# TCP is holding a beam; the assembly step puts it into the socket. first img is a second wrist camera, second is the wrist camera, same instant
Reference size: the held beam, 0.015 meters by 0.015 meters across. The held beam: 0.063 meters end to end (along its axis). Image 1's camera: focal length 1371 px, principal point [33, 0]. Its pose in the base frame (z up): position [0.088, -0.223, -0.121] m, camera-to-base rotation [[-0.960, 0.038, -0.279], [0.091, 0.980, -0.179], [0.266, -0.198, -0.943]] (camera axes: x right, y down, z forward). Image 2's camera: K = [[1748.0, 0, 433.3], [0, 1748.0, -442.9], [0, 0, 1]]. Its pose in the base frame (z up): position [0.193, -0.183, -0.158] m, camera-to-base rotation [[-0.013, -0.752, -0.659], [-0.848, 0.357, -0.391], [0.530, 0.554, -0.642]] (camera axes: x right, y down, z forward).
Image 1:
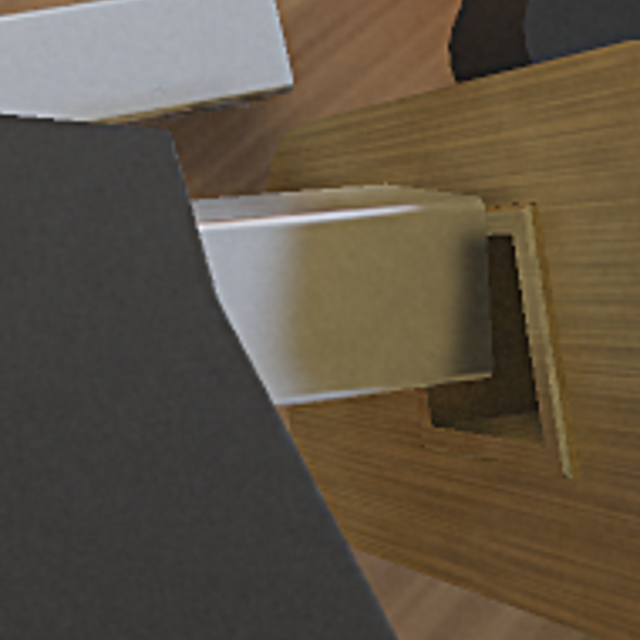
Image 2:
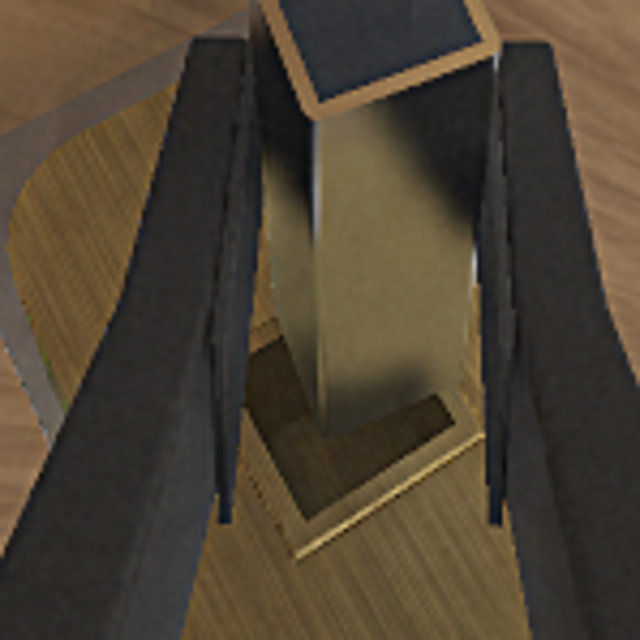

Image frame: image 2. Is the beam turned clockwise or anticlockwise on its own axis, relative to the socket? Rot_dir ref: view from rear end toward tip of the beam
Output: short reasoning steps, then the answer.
Across its tip, its midline runs from [295, 367] to [437, 307]
Matched to the socket, that would run from [300, 378] to [431, 297]
So it's rolled about 9° clockwise
Final answer: clockwise

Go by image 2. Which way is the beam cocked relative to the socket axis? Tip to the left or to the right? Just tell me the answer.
left

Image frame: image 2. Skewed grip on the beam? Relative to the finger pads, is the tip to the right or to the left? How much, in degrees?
0 degrees

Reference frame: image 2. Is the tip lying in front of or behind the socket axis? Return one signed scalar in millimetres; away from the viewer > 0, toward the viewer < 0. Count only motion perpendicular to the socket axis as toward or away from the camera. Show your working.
Image 2: tip at [367, 337], socket at [338, 396]
Image 1: tip at [432, 275], socket at [469, 335]
Let g be the gap along the axis, d the offset away from image 2's camera, and s the offset to the right in image 2
s ≈ 3.3 mm
In image 2 it looks 4.8 mm out along the axis: 0.4 g + 0.92 d - 0.02 s = 4.8
In image 1 it looks 2.1 mm out along the axis: 0.85 g + 0.46 d - 0.27 s = 2.1
Solving: g = 0.9 mm, d = 4.9 mm
Final answer: 4.9

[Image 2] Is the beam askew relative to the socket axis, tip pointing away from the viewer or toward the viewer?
away

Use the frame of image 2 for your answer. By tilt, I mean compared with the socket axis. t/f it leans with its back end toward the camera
true

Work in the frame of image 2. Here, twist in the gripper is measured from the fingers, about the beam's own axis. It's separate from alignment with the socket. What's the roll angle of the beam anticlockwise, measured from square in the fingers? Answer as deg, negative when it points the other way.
23

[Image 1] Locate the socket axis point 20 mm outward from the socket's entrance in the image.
[254, 361]

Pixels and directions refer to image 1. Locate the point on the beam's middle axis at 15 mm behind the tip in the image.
[283, 292]

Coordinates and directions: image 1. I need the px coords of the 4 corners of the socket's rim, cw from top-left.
[405, 240], [512, 233], [545, 446], [431, 426]

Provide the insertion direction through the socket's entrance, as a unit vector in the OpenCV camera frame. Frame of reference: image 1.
[0.96, -0.04, 0.28]

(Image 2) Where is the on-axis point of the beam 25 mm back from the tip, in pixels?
[368, 227]

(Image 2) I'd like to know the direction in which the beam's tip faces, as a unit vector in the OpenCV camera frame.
[-0.03, 0.71, 0.71]

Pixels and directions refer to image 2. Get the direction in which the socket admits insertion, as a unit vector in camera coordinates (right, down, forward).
[0.01, 0.75, 0.66]

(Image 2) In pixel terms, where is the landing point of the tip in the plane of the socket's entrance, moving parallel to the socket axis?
[367, 341]

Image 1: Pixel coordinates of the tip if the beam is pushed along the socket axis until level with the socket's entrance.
[440, 274]
